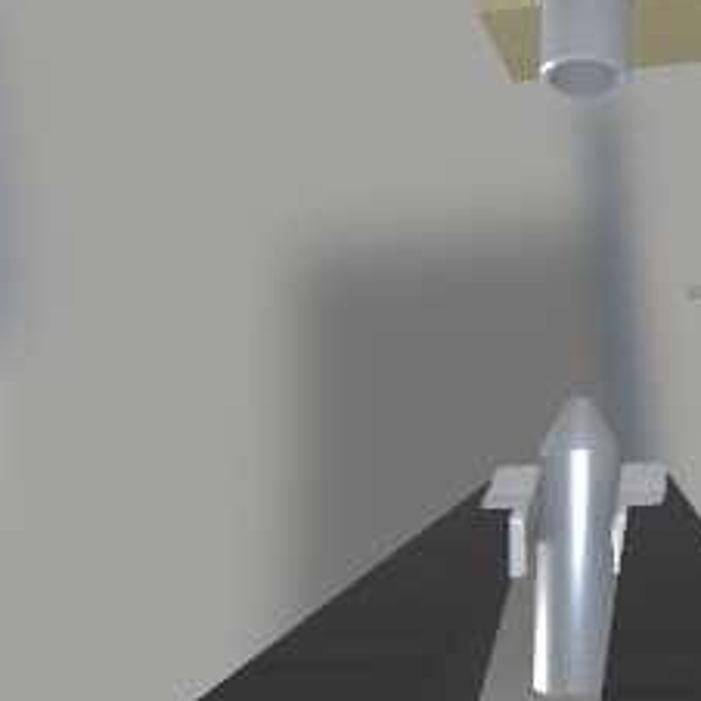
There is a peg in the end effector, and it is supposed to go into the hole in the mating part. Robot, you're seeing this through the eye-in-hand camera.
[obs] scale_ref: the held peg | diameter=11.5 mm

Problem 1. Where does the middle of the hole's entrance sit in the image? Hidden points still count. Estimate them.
(585, 79)
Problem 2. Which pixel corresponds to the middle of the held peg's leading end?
(580, 397)
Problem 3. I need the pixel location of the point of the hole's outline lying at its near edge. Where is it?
(585, 60)
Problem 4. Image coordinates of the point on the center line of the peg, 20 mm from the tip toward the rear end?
(578, 546)
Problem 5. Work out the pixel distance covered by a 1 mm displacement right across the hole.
5.5
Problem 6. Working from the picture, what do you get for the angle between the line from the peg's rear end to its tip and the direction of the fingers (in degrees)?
71
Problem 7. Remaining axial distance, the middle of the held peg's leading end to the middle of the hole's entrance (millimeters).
56.2 mm
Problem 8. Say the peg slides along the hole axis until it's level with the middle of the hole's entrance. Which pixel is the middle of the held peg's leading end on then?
(582, 72)
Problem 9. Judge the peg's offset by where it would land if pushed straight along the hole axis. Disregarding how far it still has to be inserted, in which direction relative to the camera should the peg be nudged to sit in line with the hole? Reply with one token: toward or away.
away
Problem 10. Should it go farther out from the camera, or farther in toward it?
Farther out from the camera, 2.5 mm.
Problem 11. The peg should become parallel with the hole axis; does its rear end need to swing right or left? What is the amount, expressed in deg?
1° right
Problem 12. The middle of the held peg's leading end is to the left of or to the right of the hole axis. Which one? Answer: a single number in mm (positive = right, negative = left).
-0.6
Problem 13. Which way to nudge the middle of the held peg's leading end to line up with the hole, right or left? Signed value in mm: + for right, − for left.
0.6
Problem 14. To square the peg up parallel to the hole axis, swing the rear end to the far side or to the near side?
near side
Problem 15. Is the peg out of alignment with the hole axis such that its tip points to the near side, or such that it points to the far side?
near side
